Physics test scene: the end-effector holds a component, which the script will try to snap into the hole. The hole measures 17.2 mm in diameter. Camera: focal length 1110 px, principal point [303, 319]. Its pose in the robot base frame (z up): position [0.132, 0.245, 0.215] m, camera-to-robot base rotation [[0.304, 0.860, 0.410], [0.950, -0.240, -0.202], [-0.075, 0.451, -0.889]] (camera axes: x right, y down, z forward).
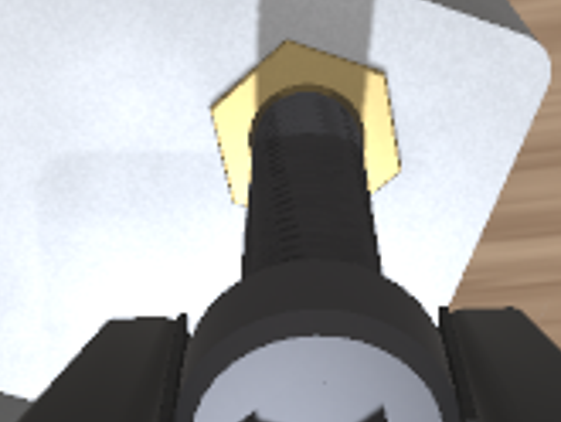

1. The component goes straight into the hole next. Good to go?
Yes. It's lined up and straight, so guide it straight in.
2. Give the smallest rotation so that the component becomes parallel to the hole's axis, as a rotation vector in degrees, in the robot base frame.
[0, 0, 0]
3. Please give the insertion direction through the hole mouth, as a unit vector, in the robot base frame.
[-0.05, -0.07, -1.00]
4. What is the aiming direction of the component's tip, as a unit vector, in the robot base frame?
[-0.05, -0.07, -1.00]
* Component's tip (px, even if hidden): [307, 142]
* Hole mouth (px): [307, 141]
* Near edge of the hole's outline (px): [305, 83]
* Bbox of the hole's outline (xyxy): [248, 83, 365, 195]
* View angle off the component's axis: 20°
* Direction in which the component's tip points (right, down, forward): [-0.01, -0.48, 0.88]
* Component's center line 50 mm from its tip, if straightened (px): [312, 302]
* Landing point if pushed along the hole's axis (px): [307, 141]
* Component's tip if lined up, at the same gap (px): [307, 142]
